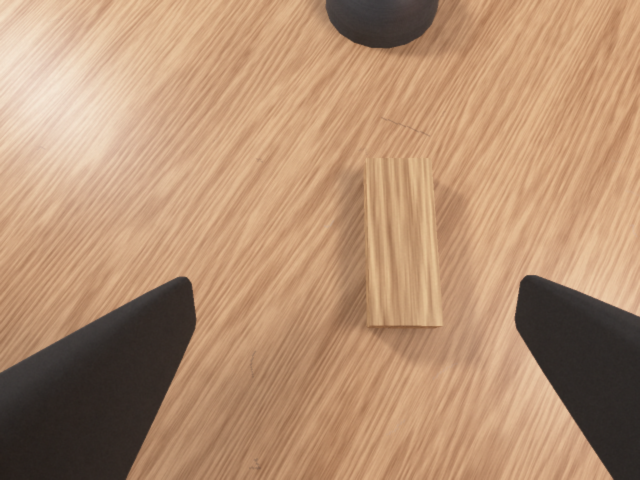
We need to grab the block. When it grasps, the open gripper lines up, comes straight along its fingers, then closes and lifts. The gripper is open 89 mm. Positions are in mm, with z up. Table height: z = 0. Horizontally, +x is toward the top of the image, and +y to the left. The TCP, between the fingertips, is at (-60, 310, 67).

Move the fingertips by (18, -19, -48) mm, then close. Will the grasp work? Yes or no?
No

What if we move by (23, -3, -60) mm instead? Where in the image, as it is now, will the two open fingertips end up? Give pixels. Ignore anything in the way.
(249, 266) and (454, 264)

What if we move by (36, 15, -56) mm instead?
(208, 235) and (413, 233)

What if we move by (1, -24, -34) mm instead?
(290, 310) and (542, 309)

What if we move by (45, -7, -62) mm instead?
(262, 219) and (460, 218)

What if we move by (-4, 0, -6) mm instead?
(199, 318) and (509, 317)

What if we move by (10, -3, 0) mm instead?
(207, 267) and (523, 265)

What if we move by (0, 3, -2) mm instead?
(187, 302) and (504, 301)
